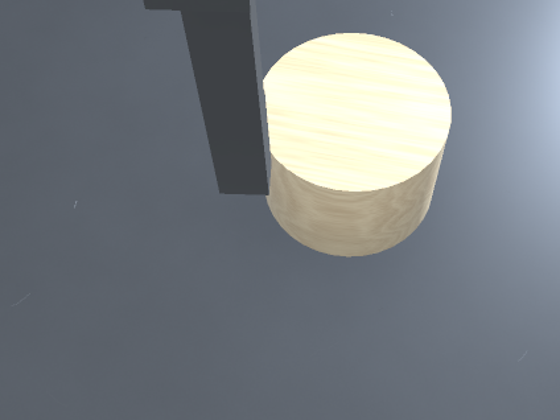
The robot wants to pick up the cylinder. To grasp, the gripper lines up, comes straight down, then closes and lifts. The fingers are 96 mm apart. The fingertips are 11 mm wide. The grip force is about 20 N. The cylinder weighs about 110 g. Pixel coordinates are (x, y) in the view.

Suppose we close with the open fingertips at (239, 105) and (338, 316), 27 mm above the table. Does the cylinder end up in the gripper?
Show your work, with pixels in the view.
Way in: clear.
The fingers overlap it by 24 mm from their tips.
They only catch its edge, so the first finger pushes it aside.
Answer: No
